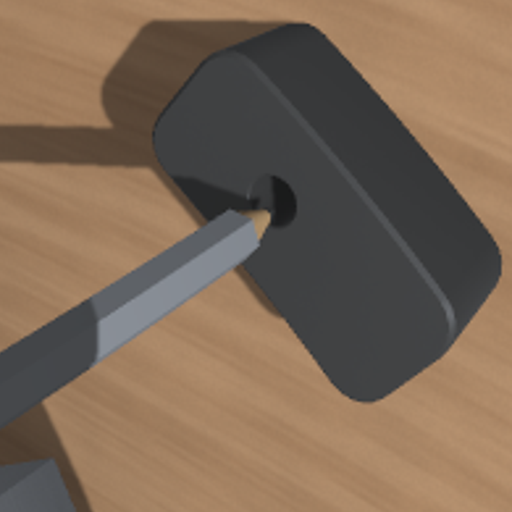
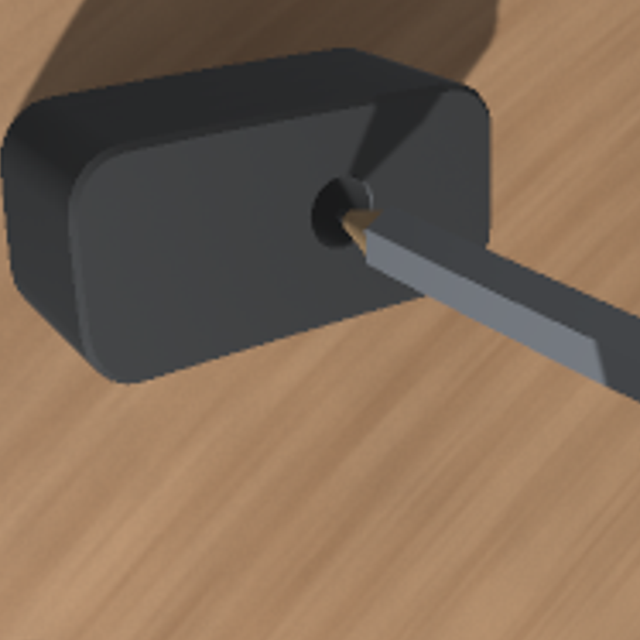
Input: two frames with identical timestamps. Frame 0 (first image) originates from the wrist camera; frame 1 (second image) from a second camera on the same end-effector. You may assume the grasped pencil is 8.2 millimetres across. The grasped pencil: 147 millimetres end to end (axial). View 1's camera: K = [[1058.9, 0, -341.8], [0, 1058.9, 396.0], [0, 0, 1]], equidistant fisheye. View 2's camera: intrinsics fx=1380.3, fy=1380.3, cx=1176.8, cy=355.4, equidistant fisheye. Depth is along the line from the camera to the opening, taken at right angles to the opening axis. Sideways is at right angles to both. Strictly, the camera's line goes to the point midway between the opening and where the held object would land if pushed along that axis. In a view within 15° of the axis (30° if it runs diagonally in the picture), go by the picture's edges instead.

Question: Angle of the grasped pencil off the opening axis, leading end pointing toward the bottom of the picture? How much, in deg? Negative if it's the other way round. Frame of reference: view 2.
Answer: 0.2

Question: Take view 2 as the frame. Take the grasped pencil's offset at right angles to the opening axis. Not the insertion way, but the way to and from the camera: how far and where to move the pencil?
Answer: 1 mm farther from the camera

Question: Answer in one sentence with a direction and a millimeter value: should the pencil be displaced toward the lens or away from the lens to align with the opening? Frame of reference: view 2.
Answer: It should be displaced 1 mm away from the lens.
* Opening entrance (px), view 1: [271, 201]
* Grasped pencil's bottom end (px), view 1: [272, 210]
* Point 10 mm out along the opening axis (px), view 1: [244, 220]
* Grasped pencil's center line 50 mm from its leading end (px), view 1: [99, 326]
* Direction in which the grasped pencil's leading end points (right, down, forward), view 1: [0.82, -0.41, 0.40]
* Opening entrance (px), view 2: [342, 211]
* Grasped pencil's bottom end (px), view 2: [339, 214]
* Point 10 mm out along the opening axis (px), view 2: [383, 231]
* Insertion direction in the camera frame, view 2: [-0.88, -0.31, 0.37]
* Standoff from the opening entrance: 1 mm
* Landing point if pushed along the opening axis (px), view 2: [334, 211]
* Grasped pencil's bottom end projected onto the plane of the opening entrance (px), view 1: [275, 208]
